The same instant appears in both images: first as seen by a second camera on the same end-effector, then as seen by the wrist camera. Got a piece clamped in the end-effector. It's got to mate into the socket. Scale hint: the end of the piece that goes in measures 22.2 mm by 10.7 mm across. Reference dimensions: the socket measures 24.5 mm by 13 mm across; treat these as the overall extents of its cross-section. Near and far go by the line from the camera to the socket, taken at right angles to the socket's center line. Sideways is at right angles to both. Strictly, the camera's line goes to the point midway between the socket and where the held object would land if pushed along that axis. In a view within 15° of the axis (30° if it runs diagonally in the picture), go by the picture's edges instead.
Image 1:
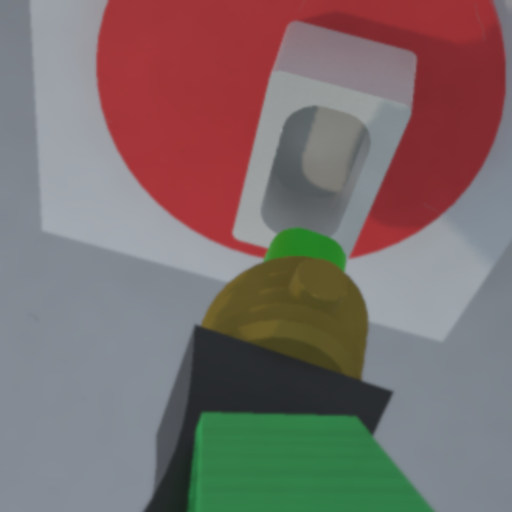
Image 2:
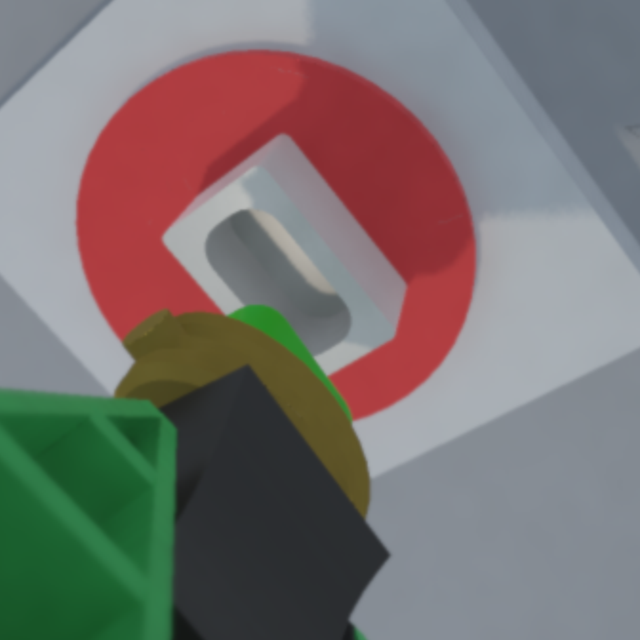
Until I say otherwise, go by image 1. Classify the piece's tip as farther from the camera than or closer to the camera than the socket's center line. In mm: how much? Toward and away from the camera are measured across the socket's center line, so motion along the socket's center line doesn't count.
6.3 mm farther
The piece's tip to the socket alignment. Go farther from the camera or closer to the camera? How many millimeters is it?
6.3 mm closer
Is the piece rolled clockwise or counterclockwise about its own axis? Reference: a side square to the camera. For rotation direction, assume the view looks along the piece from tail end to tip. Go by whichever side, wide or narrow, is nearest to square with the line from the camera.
clockwise
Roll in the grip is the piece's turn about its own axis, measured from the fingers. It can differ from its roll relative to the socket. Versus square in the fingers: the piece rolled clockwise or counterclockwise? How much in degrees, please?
4.7° clockwise
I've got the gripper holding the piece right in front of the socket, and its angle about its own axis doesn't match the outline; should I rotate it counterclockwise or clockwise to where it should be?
Rotate it 4.7° counterclockwise.
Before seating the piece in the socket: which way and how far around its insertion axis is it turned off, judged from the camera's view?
clockwise 4.7°
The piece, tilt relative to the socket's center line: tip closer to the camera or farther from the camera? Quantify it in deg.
0.0°
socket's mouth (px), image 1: (312, 180)
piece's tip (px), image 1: (291, 284)
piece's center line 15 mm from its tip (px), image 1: (274, 362)
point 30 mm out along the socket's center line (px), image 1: (278, 323)
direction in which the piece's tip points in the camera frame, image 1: [0.23, -0.77, 0.60]
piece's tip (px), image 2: (284, 376)
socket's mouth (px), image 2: (278, 285)
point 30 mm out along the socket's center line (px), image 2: (213, 406)
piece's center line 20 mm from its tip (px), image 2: (240, 477)
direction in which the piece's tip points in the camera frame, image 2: [0.23, -0.44, 0.87]
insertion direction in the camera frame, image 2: [0.23, -0.44, 0.87]
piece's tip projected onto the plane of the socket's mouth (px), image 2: (310, 314)
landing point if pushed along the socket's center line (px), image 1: (308, 213)
